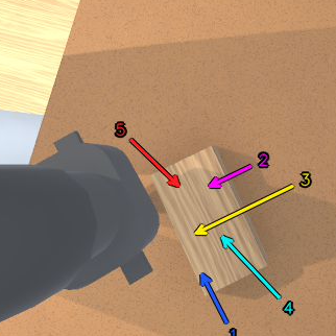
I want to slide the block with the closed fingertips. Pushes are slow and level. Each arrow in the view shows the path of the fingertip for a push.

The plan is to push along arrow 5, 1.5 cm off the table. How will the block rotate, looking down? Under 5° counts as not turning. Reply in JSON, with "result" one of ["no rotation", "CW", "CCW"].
{"result": "no rotation"}
